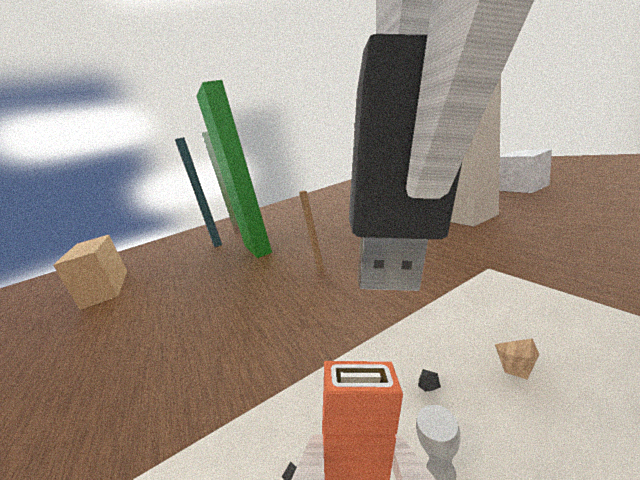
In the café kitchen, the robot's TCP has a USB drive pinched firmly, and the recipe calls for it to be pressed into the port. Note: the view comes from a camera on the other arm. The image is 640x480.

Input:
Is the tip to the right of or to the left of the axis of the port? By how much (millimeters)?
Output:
3.6 mm right

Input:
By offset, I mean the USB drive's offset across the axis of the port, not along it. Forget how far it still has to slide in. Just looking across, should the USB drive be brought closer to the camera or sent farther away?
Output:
farther away

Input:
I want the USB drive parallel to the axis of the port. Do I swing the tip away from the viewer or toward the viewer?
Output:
Toward

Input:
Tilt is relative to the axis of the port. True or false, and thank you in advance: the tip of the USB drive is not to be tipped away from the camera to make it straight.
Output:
True

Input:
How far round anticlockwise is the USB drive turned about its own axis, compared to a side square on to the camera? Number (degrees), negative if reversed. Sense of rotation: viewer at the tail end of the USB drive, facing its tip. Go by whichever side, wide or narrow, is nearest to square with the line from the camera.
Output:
+15

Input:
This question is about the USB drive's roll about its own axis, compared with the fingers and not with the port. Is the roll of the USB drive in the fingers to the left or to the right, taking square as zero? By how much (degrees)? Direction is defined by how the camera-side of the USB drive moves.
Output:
8 degrees left

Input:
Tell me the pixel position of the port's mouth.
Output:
[361, 375]

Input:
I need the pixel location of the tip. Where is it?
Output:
[387, 284]

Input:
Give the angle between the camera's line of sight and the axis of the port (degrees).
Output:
46

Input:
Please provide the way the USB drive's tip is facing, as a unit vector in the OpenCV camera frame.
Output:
[-0.02, 0.93, 0.36]

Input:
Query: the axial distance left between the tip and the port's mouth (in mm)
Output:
25.6

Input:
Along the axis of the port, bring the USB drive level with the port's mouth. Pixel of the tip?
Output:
[376, 381]
